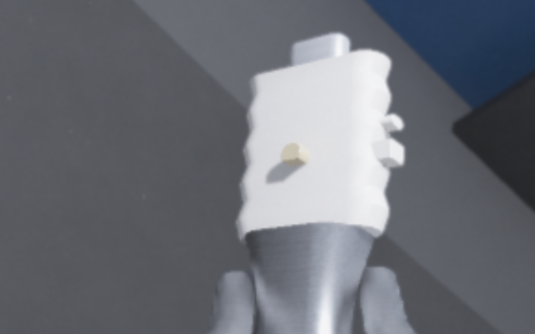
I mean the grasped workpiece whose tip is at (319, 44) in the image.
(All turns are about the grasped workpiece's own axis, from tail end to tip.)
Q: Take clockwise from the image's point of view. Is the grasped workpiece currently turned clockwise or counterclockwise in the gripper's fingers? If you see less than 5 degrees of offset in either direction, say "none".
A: Counterclockwise
